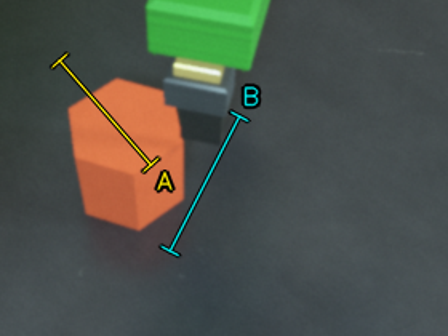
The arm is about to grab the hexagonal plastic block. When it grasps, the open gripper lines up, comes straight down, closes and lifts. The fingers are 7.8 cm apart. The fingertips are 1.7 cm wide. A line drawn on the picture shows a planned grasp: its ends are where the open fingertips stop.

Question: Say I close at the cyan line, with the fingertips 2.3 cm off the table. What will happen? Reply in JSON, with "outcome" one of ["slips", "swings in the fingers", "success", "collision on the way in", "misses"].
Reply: {"outcome": "misses"}
